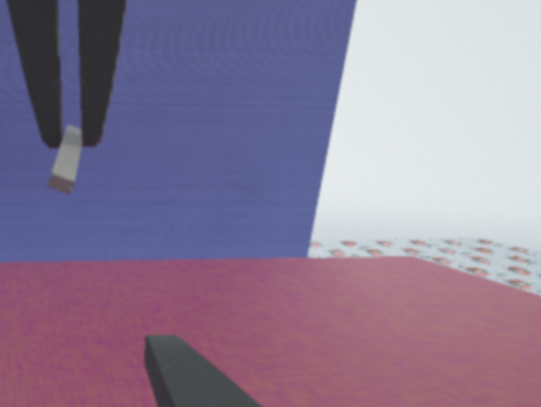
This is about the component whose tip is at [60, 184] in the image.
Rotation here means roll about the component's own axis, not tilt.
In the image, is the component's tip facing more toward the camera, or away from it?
Toward
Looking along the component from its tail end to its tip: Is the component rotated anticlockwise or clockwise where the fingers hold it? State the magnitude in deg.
24° anticlockwise
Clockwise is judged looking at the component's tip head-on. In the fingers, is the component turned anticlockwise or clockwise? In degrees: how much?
24° clockwise
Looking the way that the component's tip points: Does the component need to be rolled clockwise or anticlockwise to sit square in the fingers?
Clockwise
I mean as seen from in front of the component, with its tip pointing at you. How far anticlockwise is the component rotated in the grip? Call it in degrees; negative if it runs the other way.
-24
